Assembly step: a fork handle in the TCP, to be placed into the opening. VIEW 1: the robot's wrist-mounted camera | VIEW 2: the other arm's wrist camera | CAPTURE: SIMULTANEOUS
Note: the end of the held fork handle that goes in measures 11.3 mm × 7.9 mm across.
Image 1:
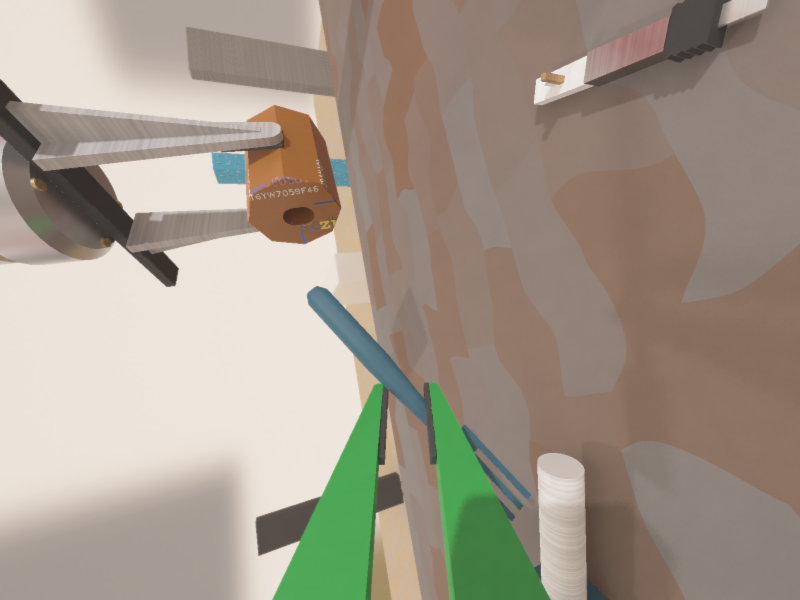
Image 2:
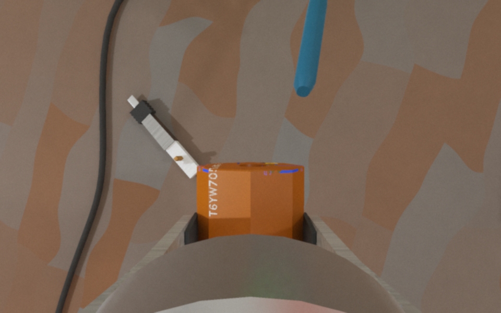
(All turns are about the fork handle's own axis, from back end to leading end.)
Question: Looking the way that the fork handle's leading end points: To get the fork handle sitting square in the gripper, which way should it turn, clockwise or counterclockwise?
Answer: counterclockwise
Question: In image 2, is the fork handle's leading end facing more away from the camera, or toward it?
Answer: toward
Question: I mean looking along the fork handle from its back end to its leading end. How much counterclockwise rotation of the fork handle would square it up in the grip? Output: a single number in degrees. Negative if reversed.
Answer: 10
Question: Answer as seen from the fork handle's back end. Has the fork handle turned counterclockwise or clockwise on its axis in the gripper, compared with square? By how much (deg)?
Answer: clockwise, 10°
